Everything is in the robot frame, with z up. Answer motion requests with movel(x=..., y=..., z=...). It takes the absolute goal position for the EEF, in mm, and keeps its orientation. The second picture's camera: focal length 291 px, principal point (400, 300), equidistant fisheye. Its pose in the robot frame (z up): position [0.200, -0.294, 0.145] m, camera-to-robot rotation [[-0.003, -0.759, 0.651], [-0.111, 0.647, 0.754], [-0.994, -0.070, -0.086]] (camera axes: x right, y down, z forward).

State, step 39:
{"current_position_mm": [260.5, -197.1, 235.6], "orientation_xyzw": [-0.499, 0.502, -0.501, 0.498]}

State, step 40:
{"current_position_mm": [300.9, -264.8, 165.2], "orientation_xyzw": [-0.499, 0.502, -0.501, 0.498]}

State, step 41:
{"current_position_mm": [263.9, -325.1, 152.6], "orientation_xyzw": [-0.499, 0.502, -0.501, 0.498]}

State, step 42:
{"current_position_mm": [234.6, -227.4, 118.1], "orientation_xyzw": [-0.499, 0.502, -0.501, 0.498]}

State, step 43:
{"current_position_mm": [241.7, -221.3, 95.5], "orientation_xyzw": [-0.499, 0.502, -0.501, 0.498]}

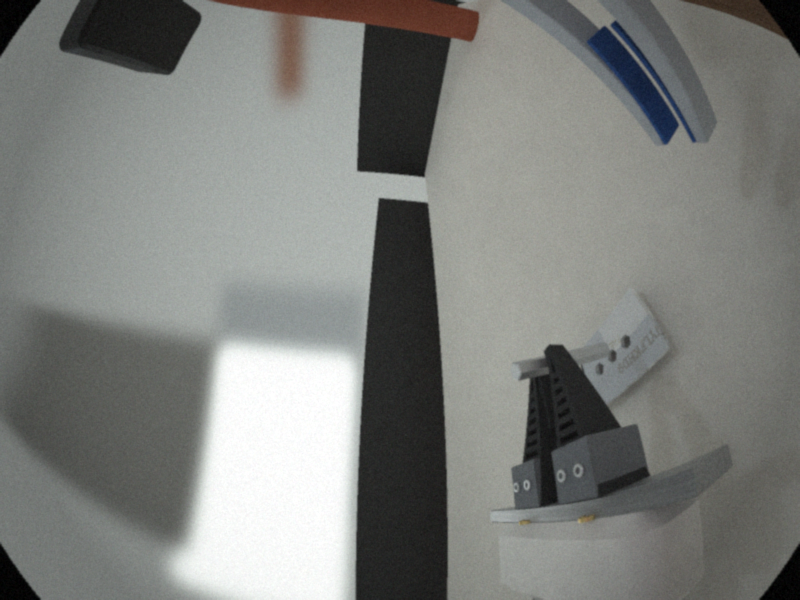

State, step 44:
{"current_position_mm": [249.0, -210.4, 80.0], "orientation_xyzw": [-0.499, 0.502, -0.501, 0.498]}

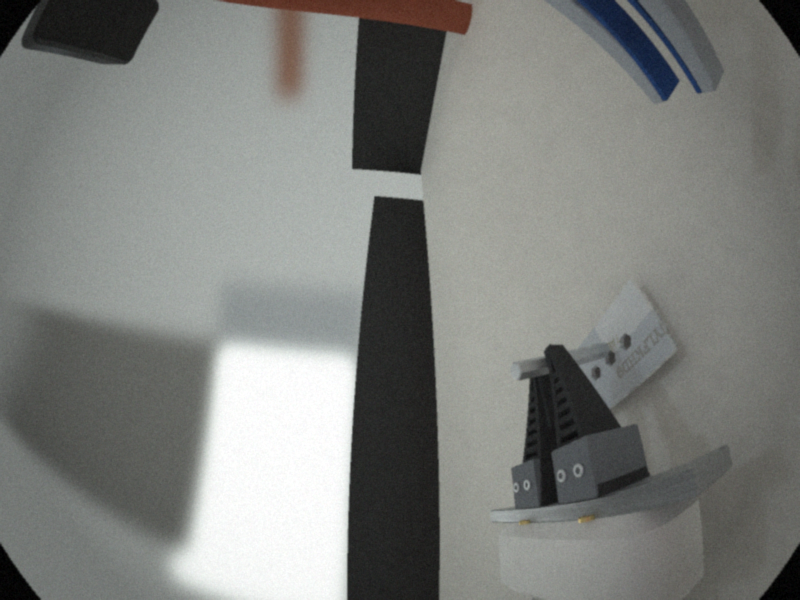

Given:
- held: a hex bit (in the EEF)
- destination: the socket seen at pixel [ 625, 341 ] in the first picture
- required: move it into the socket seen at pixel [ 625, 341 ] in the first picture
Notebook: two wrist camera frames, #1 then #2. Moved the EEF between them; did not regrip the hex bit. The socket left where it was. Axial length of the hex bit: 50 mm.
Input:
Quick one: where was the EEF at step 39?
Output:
[260.5, -197.1, 235.6]

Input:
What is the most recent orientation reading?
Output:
[-0.499, 0.502, -0.501, 0.498]
